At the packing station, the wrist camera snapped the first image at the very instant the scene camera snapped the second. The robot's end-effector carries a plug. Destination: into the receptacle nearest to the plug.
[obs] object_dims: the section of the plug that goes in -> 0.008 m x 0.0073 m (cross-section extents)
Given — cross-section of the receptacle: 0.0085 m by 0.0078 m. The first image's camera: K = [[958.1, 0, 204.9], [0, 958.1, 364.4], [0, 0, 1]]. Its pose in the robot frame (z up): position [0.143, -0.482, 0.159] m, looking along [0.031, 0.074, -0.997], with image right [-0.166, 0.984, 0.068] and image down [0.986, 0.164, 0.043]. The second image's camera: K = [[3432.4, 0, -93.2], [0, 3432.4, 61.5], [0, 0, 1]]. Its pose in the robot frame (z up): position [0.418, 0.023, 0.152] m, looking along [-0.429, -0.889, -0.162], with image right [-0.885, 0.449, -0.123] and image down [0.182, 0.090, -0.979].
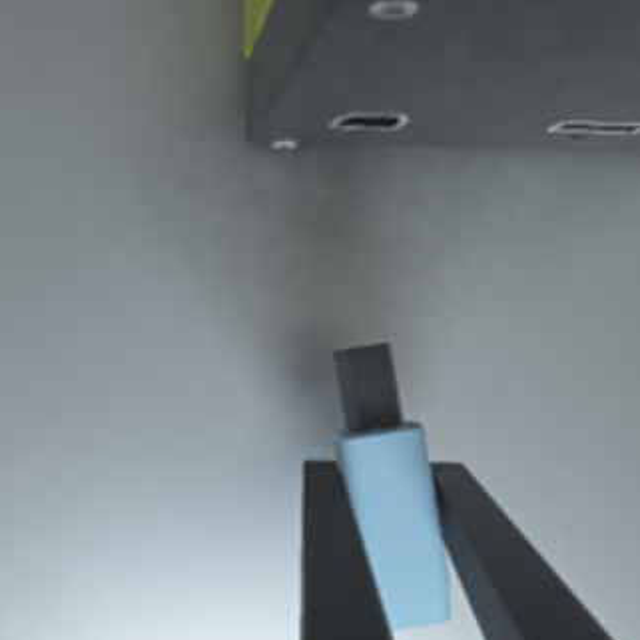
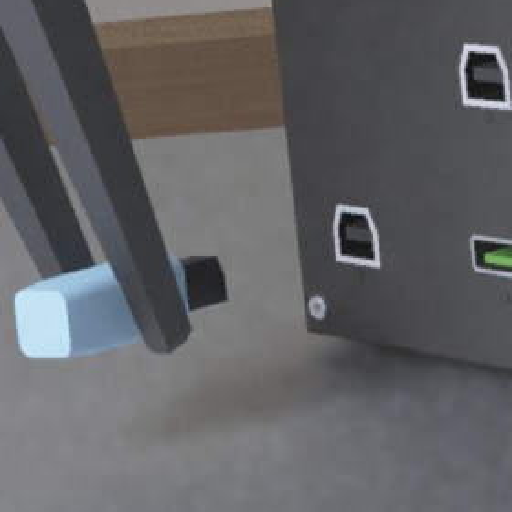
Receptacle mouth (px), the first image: (370, 121)
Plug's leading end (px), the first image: (362, 346)
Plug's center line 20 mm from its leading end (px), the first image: (385, 482)
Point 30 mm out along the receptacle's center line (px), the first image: (366, 329)
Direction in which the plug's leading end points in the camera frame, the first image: [-0.16, -0.99, 0.02]
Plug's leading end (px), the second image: (207, 278)
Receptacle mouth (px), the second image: (355, 235)
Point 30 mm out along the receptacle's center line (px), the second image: (221, 276)
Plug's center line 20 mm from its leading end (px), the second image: (126, 300)
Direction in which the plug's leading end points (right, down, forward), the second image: [0.70, -0.13, 0.70]
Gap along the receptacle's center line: 32.5 mm
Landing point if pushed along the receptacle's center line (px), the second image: (353, 233)
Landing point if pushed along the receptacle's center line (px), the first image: (366, 120)
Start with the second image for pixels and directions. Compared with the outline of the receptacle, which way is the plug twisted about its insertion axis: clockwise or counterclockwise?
It's twisted counterclockwise.
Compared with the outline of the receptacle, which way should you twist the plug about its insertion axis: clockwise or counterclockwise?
Twist it clockwise.
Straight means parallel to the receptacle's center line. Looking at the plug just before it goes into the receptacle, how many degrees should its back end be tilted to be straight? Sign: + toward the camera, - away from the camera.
-11°
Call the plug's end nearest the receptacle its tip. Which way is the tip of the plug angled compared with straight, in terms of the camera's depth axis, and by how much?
Away from the camera, 11°
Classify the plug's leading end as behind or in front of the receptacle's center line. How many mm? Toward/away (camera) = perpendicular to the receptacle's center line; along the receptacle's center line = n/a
0.5 mm behind
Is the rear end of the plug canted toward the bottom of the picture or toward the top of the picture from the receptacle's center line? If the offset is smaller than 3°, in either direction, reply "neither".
neither
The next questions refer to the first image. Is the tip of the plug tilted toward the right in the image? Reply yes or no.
no
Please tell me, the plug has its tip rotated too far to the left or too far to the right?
Too far to the left.
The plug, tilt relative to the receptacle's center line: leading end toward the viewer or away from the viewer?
Away
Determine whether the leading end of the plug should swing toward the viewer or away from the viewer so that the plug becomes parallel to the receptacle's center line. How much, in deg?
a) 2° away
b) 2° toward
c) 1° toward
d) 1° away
b
